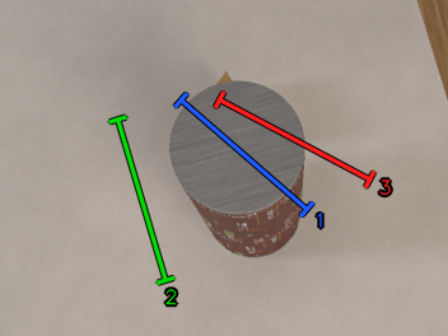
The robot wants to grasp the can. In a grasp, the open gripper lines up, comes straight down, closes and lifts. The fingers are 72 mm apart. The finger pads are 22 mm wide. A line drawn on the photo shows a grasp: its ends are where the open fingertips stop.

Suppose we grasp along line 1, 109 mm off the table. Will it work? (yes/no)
yes
